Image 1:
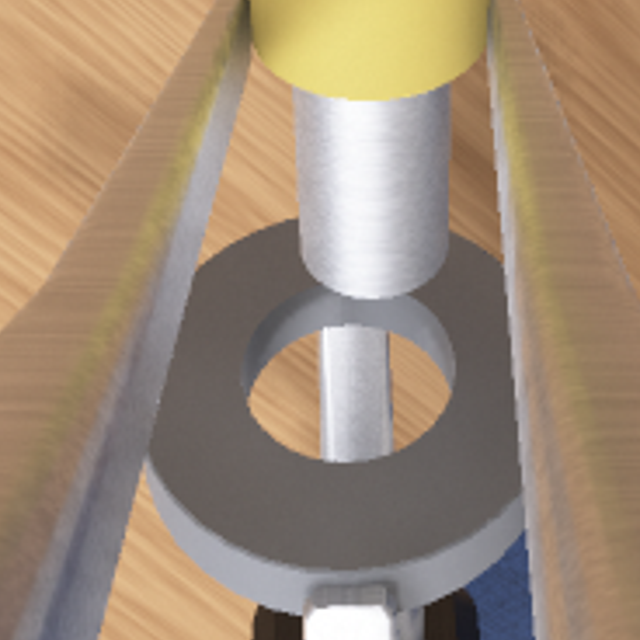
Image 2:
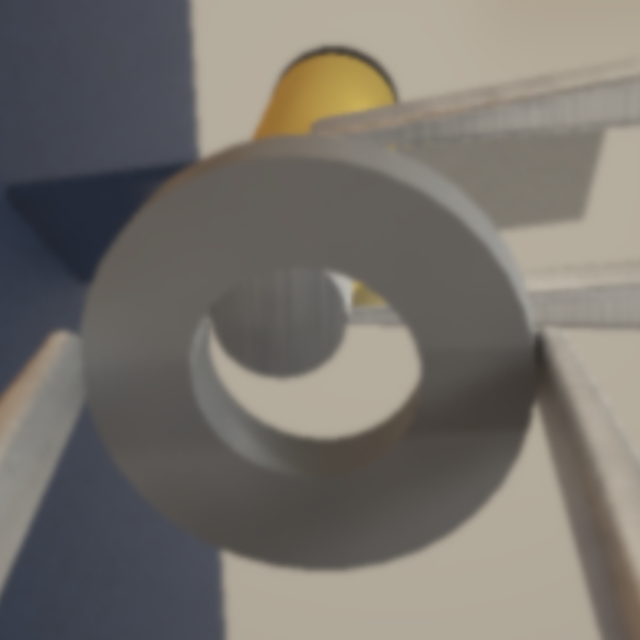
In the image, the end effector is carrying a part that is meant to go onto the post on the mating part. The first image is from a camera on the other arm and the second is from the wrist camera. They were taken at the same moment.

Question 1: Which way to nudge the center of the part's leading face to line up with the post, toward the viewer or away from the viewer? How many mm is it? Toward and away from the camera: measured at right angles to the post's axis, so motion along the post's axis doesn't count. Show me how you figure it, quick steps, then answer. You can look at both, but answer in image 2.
Image 2: leading end at (316, 341), post at (278, 316)
Image 1: leading end at (348, 364), post at (374, 242)
Let g be the gap along the axis, d the offset away from image 2's camera, and s the offset to the right in image 2
s ≈ 4.9 mm
In image 2 it looks 1.5 mm out along the axis: 0.45 g + 0.89 d - 0.03 s = 1.5
In image 1 it looks 13.4 mm out along the axis: 0.73 g - 0.16 d + 0.67 s = 13.4
Solving: g = 12.8 mm, d = -4.6 mm
=> 4.6 mm away

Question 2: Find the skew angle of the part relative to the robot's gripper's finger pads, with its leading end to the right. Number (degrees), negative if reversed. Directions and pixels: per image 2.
6

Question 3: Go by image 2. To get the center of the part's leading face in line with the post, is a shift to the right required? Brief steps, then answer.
Leading end at (316, 341), post at (278, 316)
Gap along the axis ≈ 12.9 mm
Pushed straight on, it lands at (325, 293)
Its miss has a component of 40.5 px to the right
Scale that way ≈ 8.21 px/mm
Offset = 40.5 / 8.21 = 4.9 mm
=> No

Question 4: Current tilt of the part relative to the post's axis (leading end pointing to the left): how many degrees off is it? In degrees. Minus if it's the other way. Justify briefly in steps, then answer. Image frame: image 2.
Leading end at (316, 341)
10 mm back along its center line: (302, 384)
If it were straight, that would be at (307, 384)
The difference has a component of 5.8 px to the left
At about 9.67 px/mm, that's 5.8 / 9.67 = 0.6 mm
Its tail end leans asin(0.6 / 10) = 3° that way, so its leading end points to the right
=> -3
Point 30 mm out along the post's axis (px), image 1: (377, 424)
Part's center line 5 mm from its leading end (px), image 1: (349, 393)
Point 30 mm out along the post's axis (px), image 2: (242, 448)
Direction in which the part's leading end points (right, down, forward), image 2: [0.08, -0.31, 0.95]
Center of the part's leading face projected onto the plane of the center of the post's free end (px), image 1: (346, 281)
